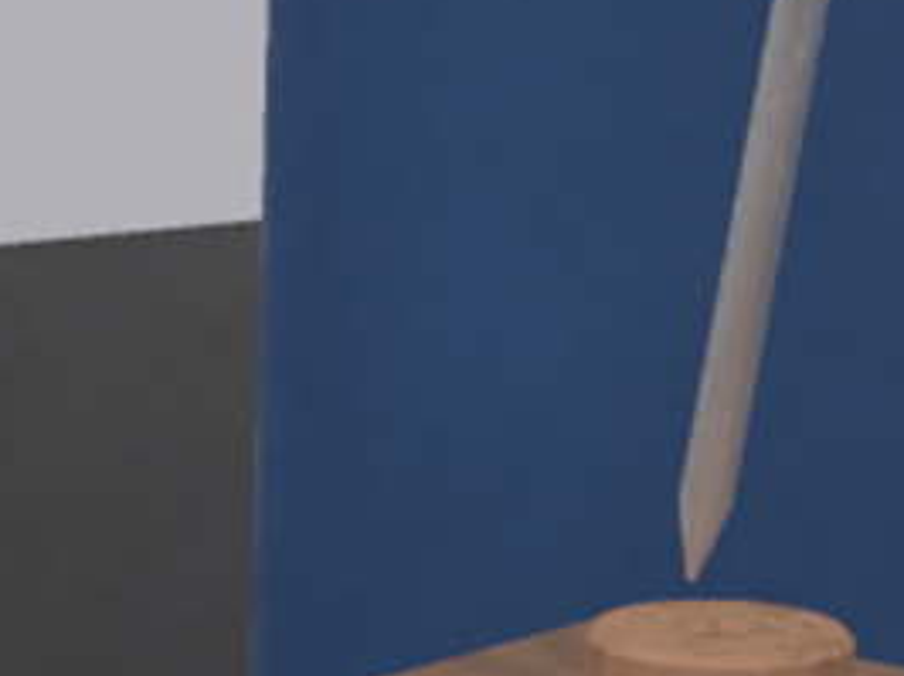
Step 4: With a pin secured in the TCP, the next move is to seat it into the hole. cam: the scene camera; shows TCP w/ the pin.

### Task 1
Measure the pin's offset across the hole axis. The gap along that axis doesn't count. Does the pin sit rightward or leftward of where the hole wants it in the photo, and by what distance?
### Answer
Leftward, 1 mm
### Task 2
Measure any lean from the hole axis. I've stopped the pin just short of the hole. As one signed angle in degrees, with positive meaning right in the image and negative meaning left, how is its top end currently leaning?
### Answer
9°
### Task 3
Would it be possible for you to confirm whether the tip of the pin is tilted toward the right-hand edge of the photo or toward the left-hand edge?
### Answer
It is tilted toward the left-hand edge.
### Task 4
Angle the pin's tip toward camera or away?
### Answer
toward
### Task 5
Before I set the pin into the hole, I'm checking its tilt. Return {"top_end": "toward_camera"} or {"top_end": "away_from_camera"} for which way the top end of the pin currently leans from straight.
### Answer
{"top_end": "toward_camera"}
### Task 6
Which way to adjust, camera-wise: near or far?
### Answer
Near.
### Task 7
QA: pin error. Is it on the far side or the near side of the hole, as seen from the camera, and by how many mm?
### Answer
Far side, 3 mm
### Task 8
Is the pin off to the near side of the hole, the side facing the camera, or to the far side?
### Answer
far
